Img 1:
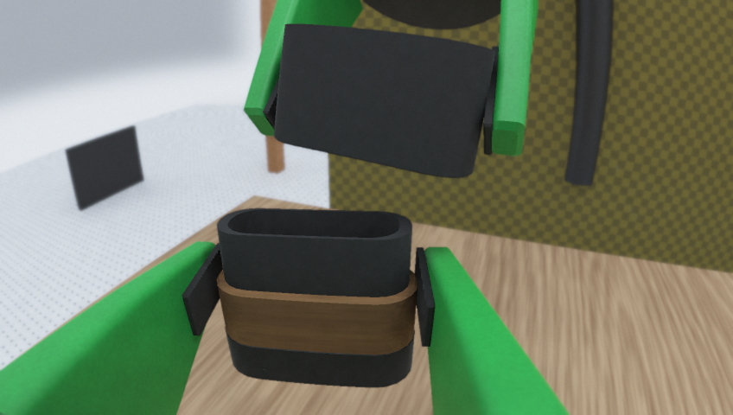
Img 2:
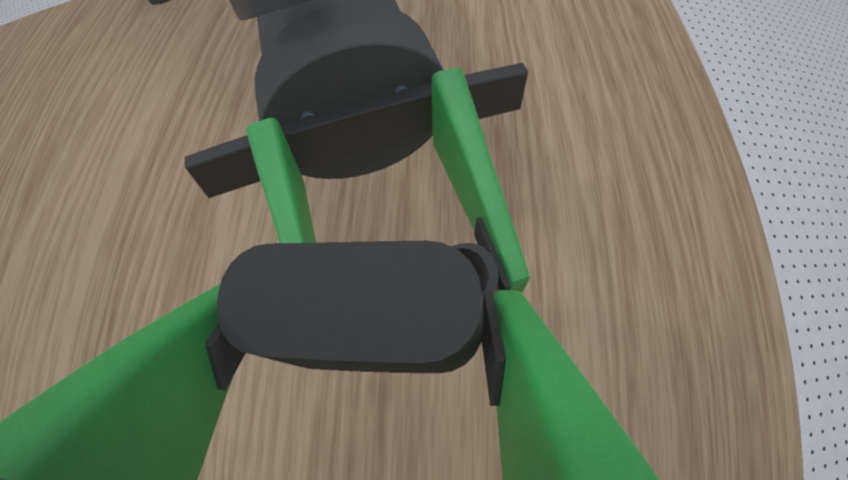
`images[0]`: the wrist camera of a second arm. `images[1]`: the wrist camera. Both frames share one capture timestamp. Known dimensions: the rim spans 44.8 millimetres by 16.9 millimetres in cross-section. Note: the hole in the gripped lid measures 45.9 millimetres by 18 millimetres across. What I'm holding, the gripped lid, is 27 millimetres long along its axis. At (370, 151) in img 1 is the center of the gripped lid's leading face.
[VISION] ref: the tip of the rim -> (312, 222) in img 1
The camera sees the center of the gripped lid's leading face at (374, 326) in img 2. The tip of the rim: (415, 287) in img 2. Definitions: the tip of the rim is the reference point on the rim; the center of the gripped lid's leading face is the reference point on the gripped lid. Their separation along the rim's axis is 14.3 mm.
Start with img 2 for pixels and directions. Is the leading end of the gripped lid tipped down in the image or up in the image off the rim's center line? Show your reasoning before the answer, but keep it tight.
Leading end at (374, 326)
20 mm back along its center line: (350, 308)
If it were straight, that would be at (362, 304)
The difference has a component of 3.5 px down in the image
At about 5.17 px/mm, that's 3.5 / 5.17 = 0.7 mm
Its rear end leans asin(0.7 / 20) = 2° that way, so its leading end points up in the image
Answer: Up

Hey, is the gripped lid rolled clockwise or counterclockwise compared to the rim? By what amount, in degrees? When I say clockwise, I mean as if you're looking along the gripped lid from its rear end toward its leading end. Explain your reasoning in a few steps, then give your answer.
Across its leading end, its midline runs from (372, 372) to (376, 281)
Matched to the rim, that would run from (386, 370) to (363, 283)
So it's rolled about 18° clockwise
Answer: 18° clockwise

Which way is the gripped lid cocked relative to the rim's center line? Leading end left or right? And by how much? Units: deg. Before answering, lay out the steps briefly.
Leading end at (374, 326)
20 mm back along its center line: (350, 308)
If it were straight, that would be at (362, 304)
The difference has a component of 12.7 px left
At about 5.27 px/mm, that's 12.7 / 5.27 = 2.4 mm
Its rear end leans asin(2.4 / 20) = 7° that way, so its leading end points right
Answer: 7° right

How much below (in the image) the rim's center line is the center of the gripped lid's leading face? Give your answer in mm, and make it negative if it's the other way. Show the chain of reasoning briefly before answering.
Leading end at (374, 326), rim at (415, 287)
Gap along the axis ≈ 14.3 mm
Pushed straight on, it lands at (380, 337)
Its miss has a component of 50.3 px down in the image
Scale that way ≈ 3.74 px/mm
Offset = 50.3 / 3.74 = 13.4 mm
Answer: 13.4
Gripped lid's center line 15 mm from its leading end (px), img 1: (378, 88)
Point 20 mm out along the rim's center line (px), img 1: (309, 134)
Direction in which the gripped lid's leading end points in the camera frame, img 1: [-0.13, 0.93, 0.33]
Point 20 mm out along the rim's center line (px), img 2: (413, 262)
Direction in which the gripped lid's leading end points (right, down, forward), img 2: [0.13, 0.35, 0.93]
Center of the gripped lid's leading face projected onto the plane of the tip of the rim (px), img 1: (369, 208)
